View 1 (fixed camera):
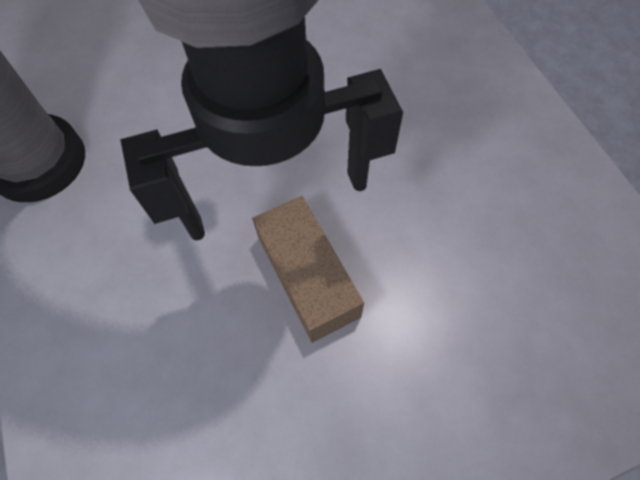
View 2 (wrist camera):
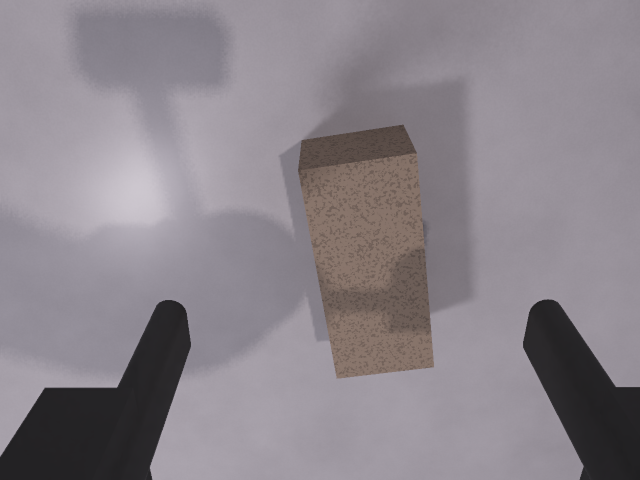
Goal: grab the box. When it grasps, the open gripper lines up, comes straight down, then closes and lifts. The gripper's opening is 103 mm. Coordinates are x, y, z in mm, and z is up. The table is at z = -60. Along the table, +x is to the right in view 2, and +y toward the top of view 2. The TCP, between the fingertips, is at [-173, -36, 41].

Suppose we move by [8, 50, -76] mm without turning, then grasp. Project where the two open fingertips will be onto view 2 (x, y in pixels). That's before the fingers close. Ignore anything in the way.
[239, 105] and [505, 104]

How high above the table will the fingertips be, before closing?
25 mm

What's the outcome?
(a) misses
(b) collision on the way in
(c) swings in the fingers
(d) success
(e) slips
a
